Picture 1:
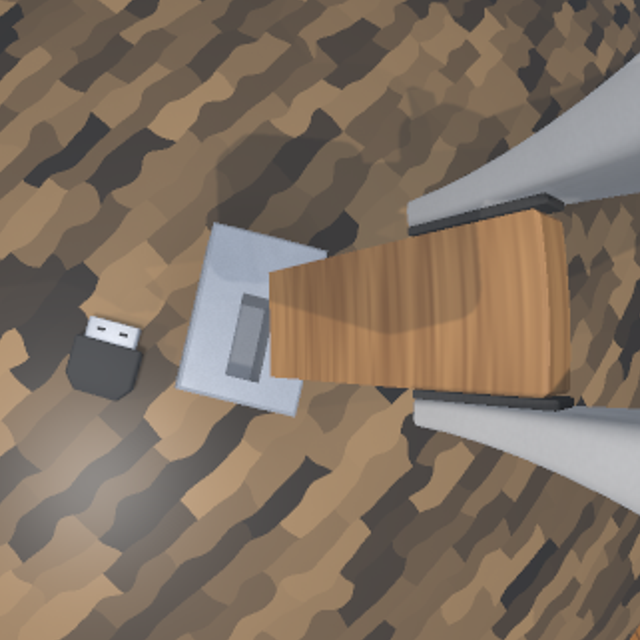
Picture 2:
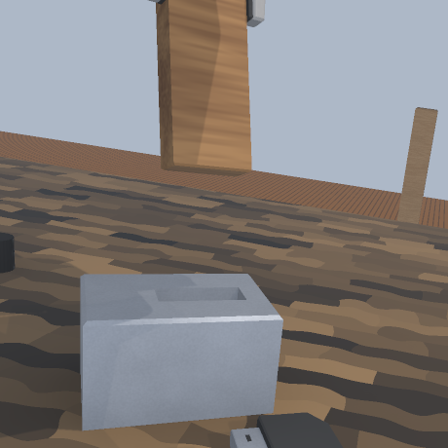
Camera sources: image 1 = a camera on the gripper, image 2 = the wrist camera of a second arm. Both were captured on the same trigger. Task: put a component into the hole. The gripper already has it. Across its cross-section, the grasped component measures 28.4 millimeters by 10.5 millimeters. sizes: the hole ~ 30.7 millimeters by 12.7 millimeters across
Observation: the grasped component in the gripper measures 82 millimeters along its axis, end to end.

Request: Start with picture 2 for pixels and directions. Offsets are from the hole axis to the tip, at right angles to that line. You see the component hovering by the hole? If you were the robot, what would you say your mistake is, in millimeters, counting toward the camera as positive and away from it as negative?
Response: -1.9 mm

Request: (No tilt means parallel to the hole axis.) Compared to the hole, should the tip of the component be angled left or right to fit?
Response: Left.

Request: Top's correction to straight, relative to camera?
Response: 21° toward the camera.
